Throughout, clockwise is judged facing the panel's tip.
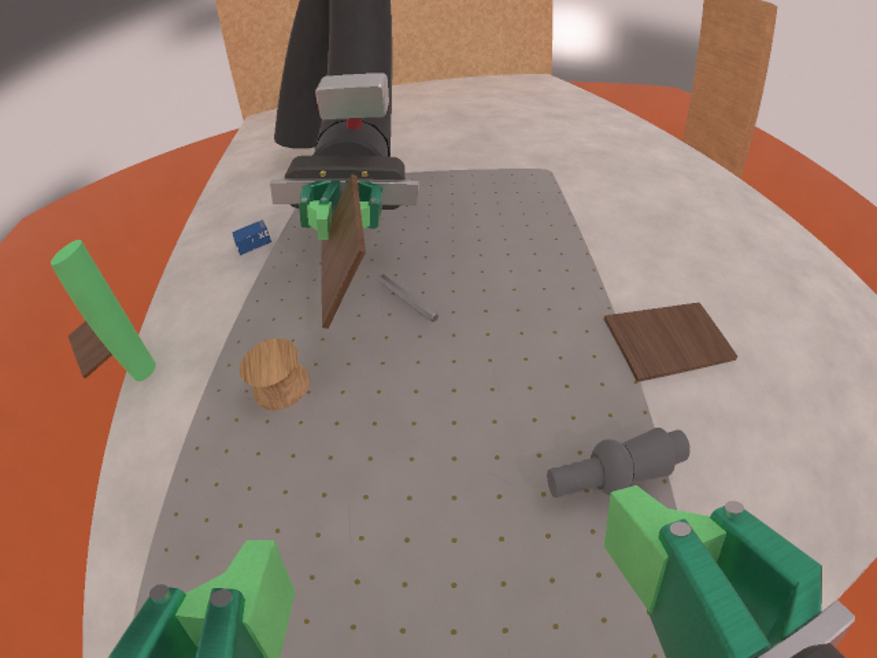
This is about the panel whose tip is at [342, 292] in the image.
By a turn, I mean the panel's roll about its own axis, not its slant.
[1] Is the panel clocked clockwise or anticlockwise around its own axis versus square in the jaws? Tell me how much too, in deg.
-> clockwise, 23°
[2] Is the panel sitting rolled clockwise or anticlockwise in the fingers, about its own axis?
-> clockwise
